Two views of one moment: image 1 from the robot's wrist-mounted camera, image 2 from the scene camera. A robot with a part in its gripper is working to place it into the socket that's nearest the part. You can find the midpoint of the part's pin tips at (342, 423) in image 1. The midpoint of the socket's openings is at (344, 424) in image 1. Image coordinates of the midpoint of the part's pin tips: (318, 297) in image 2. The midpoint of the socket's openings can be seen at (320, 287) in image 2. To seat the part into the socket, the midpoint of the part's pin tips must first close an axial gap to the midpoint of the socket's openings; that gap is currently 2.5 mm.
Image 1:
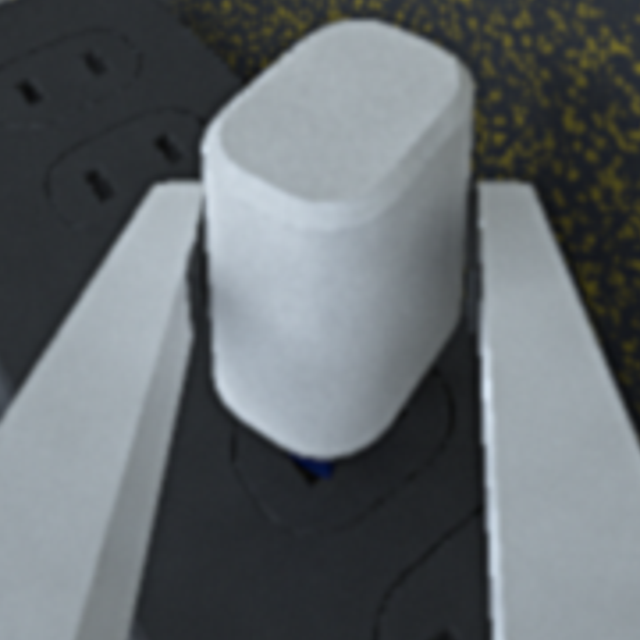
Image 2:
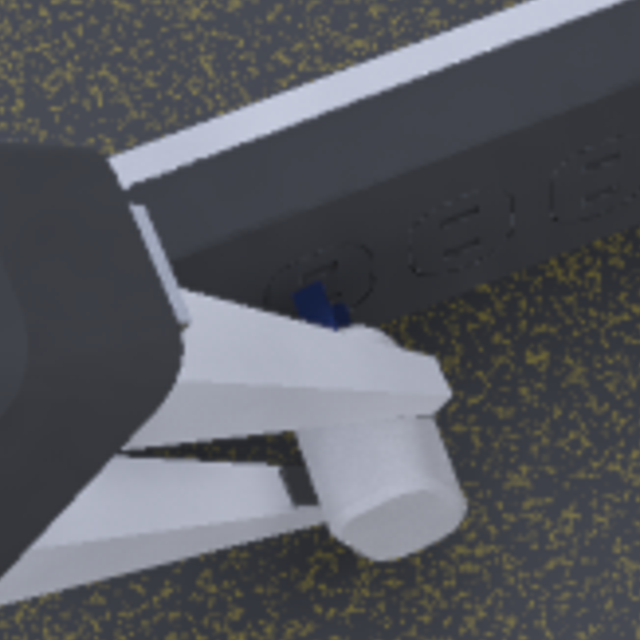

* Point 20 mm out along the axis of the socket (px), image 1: (335, 309)
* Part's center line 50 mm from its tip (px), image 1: (343, 116)
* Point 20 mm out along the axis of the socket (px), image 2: (357, 369)
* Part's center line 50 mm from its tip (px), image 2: (398, 516)
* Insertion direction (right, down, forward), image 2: [-0.40, -0.76, 0.51]
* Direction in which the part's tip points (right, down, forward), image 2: [-0.34, -0.80, 0.50]
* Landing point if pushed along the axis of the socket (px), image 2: (313, 287)
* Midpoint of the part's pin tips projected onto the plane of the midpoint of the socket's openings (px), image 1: (343, 437)

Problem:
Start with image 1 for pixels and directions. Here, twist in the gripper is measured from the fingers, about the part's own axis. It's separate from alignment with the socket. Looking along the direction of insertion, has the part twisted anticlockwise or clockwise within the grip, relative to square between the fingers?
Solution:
clockwise

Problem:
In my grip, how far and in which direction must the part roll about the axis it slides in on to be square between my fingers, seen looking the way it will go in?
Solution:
31° counterclockwise

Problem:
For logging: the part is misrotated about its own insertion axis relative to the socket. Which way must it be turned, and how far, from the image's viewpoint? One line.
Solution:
clockwise 19 degrees

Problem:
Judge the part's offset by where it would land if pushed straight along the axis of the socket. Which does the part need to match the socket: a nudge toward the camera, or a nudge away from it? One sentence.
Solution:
It needs a nudge away from the camera.

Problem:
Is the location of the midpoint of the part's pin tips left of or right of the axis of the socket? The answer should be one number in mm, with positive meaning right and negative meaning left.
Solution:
0

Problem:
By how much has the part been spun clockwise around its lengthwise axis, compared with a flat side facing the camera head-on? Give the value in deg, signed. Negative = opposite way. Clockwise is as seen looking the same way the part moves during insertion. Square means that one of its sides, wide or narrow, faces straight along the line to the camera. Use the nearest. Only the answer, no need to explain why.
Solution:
+35

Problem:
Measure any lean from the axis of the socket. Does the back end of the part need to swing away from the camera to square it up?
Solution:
Yes

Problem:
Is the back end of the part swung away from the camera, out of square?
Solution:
No

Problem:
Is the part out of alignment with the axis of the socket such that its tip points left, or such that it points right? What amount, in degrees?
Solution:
Left, 3°
